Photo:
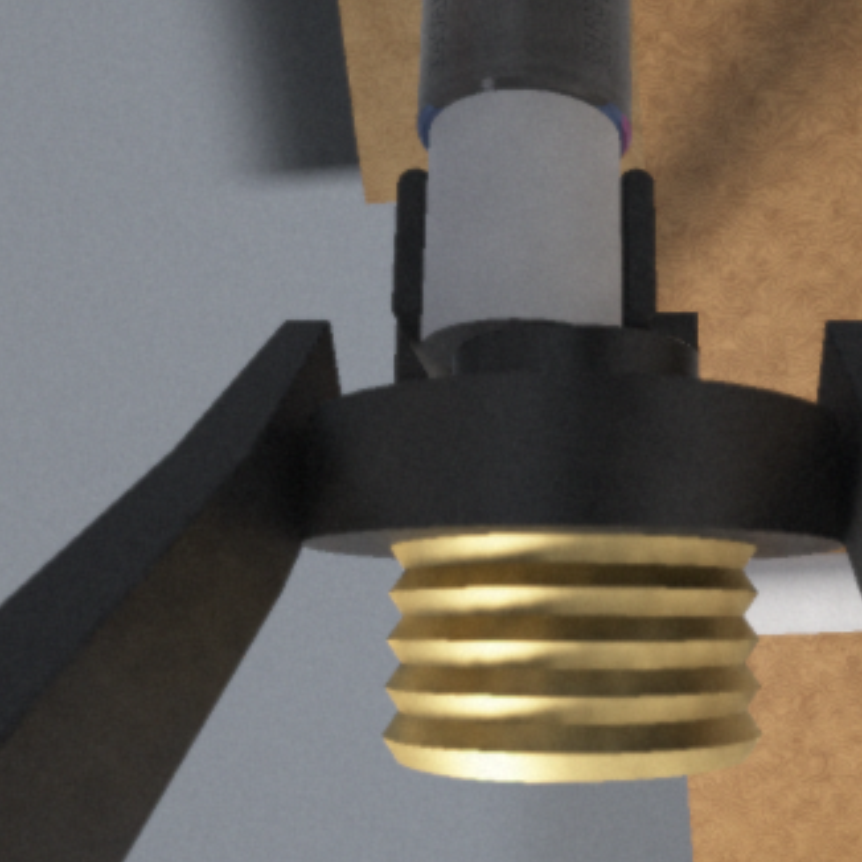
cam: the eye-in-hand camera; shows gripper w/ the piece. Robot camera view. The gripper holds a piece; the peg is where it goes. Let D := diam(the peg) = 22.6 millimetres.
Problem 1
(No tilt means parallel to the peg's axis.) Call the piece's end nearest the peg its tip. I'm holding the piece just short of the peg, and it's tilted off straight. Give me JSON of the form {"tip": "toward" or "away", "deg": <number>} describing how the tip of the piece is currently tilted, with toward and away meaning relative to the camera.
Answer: {"tip": "toward", "deg": 3}
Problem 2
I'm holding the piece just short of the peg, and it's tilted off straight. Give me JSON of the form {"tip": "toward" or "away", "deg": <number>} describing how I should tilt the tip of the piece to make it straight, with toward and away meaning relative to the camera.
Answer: {"tip": "away", "deg": 3}
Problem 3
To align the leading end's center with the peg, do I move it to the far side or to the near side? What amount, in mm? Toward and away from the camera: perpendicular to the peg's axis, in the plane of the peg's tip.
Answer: 0.0 mm
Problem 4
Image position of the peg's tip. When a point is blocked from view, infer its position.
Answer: (522, 351)
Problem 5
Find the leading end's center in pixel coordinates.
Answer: (577, 358)
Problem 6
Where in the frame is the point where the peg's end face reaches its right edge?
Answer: (621, 352)
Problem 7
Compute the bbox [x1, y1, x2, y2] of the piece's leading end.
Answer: [453, 323, 699, 385]
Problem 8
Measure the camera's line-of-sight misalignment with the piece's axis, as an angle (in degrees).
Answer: 75
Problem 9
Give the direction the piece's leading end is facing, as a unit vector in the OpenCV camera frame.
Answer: [0.00, -0.98, 0.20]
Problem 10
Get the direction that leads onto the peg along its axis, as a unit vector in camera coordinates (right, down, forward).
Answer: [-0.01, -0.97, 0.24]
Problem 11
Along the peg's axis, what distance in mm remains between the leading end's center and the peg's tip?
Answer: 0.8 mm
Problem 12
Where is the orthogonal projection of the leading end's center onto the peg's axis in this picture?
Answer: (522, 357)
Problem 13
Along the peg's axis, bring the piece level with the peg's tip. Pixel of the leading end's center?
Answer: (577, 351)
